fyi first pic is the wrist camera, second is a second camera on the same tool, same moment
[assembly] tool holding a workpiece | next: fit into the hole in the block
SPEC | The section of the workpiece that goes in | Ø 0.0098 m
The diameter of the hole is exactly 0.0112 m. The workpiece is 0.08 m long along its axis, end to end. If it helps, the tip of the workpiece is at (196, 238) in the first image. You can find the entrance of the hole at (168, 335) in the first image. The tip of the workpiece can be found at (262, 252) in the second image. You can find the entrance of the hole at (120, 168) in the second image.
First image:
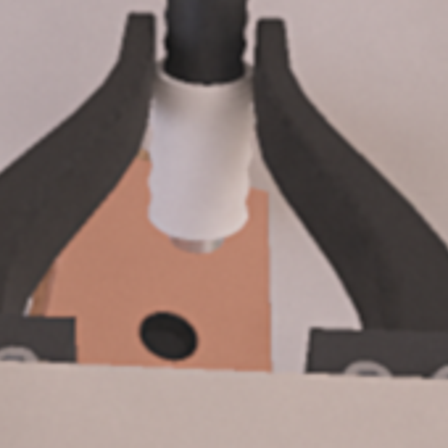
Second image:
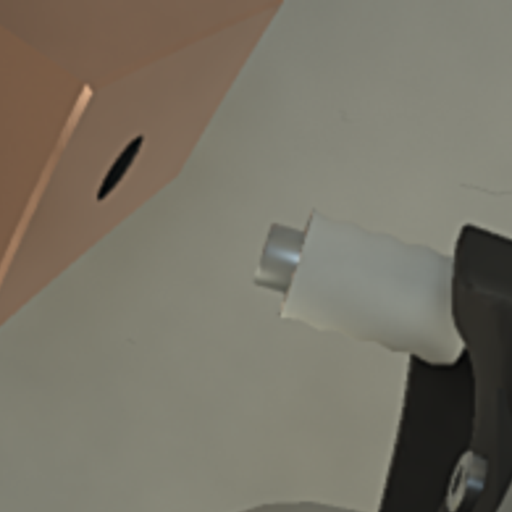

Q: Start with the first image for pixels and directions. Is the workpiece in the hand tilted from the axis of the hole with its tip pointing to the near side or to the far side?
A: Near side
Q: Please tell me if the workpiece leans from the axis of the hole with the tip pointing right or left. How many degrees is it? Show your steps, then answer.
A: Tip at (196, 238)
30 mm back along its center line: (203, 82)
If it were straight, that would be at (248, 105)
The difference has a component of 51.1 px left
At about 6.24 px/mm, that's 51.1 / 6.24 = 8.2 mm
Its tail end leans asin(8.2 / 30) = 16° that way, so its tip points right
Answer: 16° right
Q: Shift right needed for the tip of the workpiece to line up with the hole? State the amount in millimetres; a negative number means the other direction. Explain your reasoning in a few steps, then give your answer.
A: Tip at (196, 238), hole at (168, 335)
Gap along the axis ≈ 25.8 mm
Pushed straight in, it lands at (159, 333)
Its miss has a component of 9.5 px left
Scale that way ≈ 5.27 px/mm
Offset = 9.5 / 5.27 = 1.8 mm
Answer: +1.8
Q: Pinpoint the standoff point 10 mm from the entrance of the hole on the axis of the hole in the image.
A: (182, 300)
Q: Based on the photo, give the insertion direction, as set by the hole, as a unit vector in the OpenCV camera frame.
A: [-0.28, 0.79, 0.54]
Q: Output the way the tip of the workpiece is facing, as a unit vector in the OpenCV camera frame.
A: [-0.04, 0.91, 0.42]
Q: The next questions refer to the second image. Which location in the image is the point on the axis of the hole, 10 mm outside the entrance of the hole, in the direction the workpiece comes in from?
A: (172, 204)
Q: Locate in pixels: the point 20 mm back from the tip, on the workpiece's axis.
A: (387, 291)
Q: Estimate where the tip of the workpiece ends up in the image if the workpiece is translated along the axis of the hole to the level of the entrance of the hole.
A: (125, 158)
